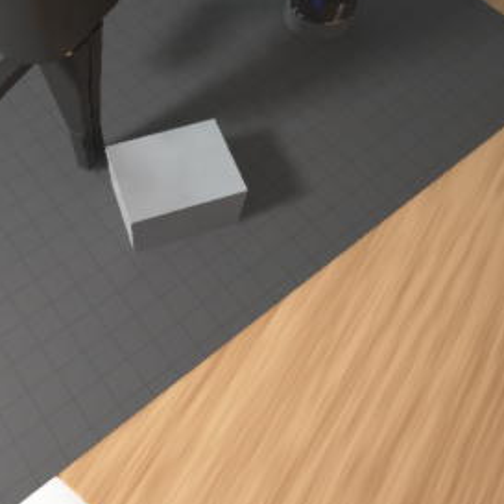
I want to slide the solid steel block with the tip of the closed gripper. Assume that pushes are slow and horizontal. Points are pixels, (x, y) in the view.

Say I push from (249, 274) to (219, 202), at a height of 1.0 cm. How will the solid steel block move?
It slides, and turns counterclockwise by about 25° (seen from above).
